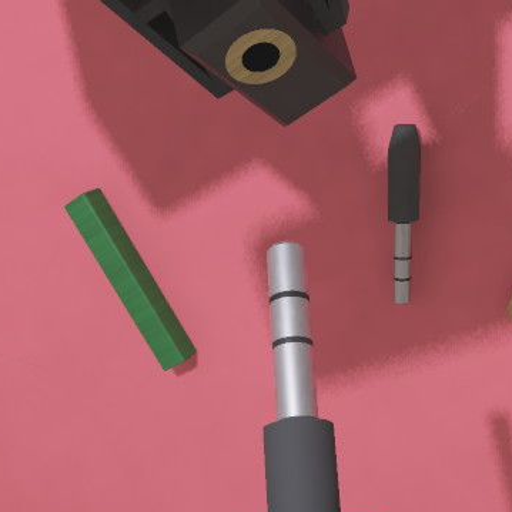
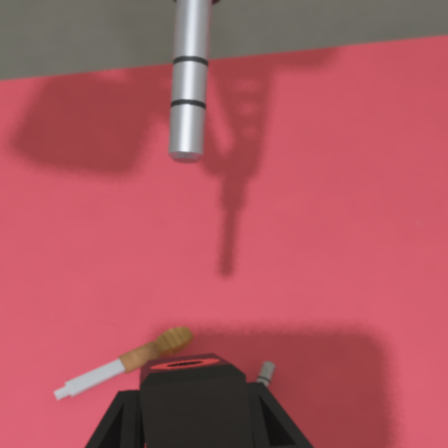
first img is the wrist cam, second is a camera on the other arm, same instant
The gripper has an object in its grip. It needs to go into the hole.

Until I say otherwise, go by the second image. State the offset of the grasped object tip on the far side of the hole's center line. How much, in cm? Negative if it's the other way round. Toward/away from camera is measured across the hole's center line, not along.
-0.04
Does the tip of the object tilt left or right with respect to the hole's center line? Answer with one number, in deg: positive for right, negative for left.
-9
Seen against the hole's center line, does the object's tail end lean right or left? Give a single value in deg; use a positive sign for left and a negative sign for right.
-9
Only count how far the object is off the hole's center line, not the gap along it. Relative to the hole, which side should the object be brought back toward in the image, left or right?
Left
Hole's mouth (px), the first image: (260, 57)
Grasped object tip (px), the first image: (285, 247)
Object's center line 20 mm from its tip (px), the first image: (293, 364)
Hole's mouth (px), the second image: (185, 364)
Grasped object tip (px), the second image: (185, 160)
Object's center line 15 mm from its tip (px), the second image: (190, 76)
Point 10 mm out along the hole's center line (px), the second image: (179, 308)
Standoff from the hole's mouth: 3.64 cm
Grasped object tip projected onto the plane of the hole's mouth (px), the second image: (207, 361)
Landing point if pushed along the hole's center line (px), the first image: (241, 68)
